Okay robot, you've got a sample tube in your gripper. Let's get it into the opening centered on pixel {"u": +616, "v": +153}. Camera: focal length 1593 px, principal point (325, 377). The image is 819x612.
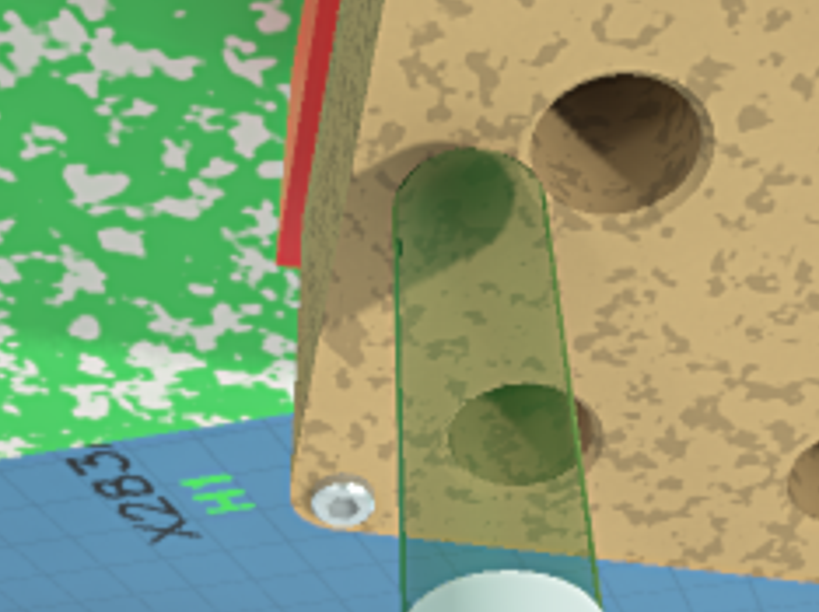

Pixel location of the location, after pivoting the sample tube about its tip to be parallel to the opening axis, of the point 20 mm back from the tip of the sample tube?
(481, 363)

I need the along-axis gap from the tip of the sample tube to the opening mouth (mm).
2

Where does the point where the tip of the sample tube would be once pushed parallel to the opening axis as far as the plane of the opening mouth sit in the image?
(467, 188)

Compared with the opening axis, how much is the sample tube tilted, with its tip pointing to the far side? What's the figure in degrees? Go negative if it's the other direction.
0.0

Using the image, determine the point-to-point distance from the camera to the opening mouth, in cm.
13.8 cm

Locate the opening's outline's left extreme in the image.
(531, 166)

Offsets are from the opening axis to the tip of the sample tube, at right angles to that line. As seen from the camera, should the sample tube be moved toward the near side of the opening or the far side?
near

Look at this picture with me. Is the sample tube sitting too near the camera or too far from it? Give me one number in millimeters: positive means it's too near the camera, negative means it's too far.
-1 mm

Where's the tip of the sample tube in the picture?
(468, 204)

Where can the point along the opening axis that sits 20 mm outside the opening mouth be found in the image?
(647, 307)

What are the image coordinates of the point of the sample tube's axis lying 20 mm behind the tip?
(481, 363)

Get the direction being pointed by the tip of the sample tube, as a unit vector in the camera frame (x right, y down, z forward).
[0.02, -0.68, 0.73]

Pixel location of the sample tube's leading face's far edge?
(478, 257)

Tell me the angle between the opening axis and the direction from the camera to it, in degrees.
35.9

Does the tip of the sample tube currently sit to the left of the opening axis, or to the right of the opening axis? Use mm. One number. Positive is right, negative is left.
-13

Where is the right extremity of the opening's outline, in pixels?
(703, 140)
